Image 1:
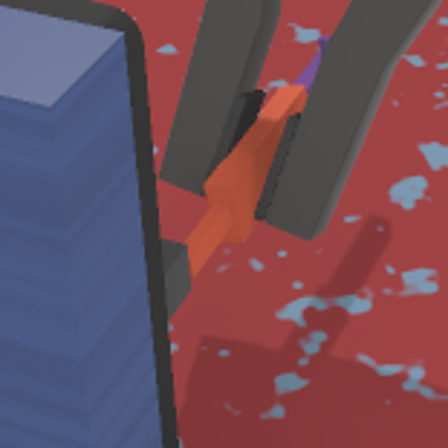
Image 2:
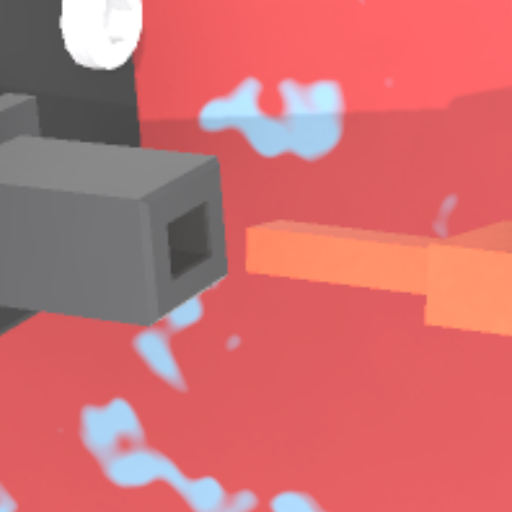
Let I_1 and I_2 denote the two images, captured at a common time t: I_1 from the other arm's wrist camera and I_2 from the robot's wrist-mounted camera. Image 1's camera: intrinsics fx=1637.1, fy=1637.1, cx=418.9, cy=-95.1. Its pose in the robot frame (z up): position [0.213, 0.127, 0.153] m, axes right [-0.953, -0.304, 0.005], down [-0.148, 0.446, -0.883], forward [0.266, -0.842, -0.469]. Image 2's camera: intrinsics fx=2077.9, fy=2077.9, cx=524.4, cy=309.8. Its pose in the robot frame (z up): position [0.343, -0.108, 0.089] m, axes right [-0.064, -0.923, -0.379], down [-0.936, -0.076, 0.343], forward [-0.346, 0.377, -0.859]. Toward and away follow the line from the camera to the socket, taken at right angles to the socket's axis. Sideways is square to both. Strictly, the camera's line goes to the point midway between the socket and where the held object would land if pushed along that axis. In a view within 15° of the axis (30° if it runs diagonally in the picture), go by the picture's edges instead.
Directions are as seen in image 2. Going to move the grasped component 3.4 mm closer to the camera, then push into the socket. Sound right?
Not yet. Twist the grasped component 11 degrees counterclockwise, as seen from its tail end. Then make that move, and guide it straight in.

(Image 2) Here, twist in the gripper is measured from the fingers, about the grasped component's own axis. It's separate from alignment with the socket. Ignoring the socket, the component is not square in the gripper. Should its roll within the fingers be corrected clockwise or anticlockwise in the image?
Anticlockwise

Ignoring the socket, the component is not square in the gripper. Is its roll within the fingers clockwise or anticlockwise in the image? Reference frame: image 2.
Clockwise
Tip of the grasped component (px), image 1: (184, 266)
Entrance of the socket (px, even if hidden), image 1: (167, 260)
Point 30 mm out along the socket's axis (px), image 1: (254, 147)
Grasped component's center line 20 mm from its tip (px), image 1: (241, 189)
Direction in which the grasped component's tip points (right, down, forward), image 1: [-0.35, 0.44, -0.83]
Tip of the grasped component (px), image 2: (261, 245)
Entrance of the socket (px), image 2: (189, 240)
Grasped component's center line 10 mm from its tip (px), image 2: (413, 263)
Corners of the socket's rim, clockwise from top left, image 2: (168, 225), (206, 203), (210, 254), (173, 277)
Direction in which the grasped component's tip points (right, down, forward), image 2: [-0.93, -0.12, 0.36]
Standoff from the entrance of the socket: 2.9 mm
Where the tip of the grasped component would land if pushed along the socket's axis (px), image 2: (218, 240)
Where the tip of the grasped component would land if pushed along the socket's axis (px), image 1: (175, 278)
